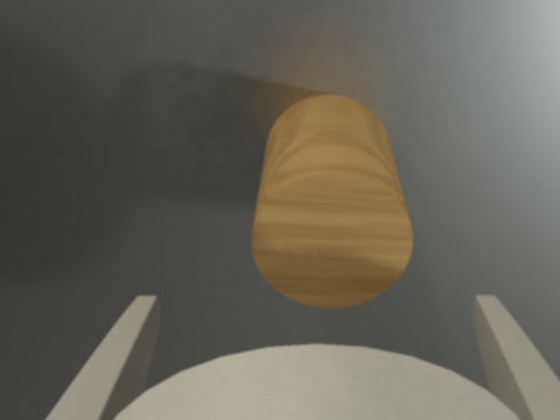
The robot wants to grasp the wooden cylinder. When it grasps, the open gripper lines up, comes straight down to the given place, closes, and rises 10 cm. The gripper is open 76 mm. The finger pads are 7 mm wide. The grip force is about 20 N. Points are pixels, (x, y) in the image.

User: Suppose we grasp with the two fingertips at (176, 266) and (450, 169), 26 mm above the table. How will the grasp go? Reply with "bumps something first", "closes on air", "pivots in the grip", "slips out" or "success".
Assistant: success
